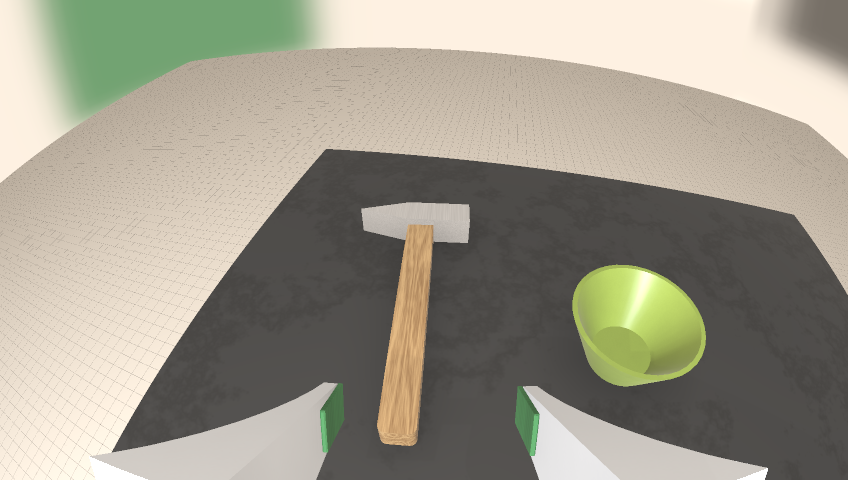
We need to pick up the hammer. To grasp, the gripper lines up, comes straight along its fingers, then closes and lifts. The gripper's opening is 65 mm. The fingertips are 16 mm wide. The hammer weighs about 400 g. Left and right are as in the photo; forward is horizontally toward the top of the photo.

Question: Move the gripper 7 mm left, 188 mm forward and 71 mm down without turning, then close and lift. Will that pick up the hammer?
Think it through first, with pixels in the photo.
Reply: Open fingertips: (379, 235) and (457, 236)
Their height above the table: 19 mm
Way in: clear.
The fingers overlap it by 8 mm from their tips.
Width at the pads: 21 mm
Once gripped, the pads press on it head-on.
Weight: about 400 g
Center of mass: (424, 230)
The pads can hold that.
Answer: Yes.

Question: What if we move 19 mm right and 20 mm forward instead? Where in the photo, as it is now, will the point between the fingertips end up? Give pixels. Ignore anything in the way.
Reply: (475, 361)

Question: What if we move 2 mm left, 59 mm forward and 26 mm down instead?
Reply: (425, 325)
